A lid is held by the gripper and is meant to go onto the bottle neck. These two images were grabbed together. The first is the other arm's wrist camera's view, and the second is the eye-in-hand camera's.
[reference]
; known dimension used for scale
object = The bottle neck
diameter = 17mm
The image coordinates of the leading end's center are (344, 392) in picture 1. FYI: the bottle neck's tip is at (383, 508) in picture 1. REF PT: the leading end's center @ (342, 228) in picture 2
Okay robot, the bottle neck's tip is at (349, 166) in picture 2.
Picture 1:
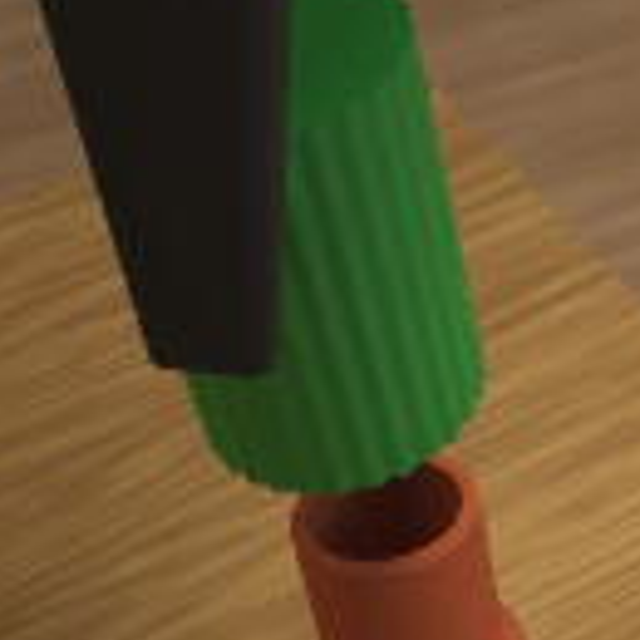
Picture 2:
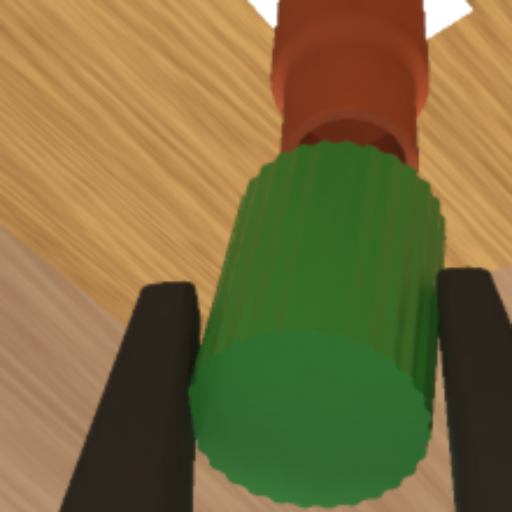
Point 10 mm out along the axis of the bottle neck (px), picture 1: (363, 416)
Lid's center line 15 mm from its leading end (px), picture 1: (301, 243)
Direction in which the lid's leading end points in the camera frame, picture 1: [0.15, 0.63, 0.76]
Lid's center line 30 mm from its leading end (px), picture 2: (309, 414)
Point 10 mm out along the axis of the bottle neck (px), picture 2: (348, 216)
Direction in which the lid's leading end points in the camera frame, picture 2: [0.07, -0.57, 0.82]
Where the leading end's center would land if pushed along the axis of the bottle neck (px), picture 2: (343, 161)
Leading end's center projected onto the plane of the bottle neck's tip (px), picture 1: (373, 513)
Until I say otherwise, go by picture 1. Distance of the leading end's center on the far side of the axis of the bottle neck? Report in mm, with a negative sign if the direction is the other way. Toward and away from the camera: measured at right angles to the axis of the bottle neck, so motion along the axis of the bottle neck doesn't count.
-0.4
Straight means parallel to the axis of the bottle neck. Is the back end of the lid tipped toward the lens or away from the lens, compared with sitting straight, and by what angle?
Toward the lens, 5°
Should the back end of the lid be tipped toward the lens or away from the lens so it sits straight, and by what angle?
Away from the lens, 5°
